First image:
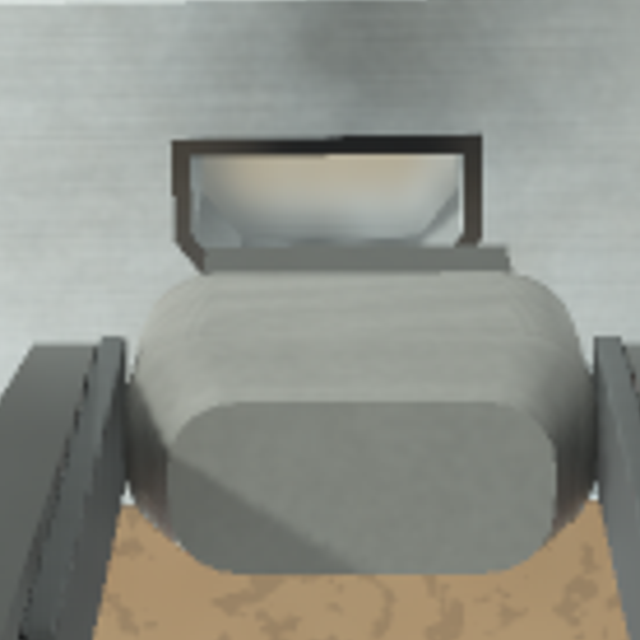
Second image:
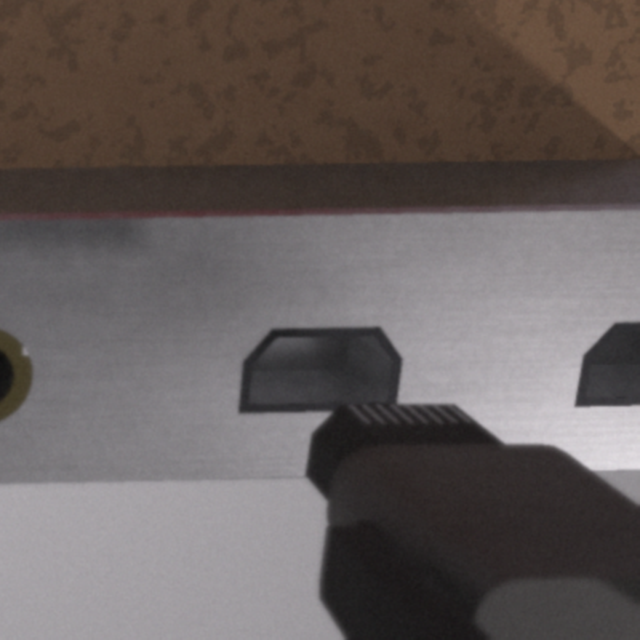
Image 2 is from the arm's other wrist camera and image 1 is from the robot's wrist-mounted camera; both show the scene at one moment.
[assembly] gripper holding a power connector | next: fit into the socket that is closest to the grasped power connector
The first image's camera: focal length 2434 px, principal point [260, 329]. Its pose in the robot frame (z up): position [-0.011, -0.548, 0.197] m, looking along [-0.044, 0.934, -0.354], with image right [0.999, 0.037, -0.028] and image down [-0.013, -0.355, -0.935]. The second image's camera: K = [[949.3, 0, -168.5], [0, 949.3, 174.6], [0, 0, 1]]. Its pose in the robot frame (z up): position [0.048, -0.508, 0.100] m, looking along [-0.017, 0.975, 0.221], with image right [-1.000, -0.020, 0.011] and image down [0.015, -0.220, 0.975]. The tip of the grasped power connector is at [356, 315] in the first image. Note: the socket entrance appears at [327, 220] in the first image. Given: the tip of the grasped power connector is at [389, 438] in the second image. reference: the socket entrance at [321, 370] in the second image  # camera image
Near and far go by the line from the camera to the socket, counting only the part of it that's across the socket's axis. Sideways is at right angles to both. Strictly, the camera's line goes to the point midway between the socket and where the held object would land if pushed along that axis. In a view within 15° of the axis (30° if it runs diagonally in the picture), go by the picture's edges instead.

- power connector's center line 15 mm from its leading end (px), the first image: [359, 404]
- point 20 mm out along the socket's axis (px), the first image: [323, 334]
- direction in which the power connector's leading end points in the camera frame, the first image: [0.03, -0.31, 0.95]
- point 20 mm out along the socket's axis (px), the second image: [426, 454]
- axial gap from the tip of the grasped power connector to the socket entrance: 17 mm
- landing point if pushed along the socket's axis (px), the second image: [306, 370]
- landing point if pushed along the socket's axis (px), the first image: [356, 221]
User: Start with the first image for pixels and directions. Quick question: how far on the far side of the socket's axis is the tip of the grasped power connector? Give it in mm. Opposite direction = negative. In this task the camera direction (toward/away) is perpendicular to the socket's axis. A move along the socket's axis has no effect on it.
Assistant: 0
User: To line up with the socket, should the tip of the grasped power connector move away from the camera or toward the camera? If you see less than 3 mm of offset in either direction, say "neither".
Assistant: neither
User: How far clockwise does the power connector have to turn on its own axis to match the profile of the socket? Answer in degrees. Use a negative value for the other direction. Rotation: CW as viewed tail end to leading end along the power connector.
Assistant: -1
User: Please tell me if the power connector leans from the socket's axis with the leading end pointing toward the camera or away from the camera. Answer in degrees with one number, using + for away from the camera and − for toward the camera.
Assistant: +3
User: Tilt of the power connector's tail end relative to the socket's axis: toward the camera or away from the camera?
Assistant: toward
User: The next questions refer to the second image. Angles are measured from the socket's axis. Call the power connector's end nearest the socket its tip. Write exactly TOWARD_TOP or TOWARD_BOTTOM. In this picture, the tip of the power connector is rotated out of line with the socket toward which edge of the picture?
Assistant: TOWARD_TOP
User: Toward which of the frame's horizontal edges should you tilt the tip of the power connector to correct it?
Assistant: Toward the bottom edge
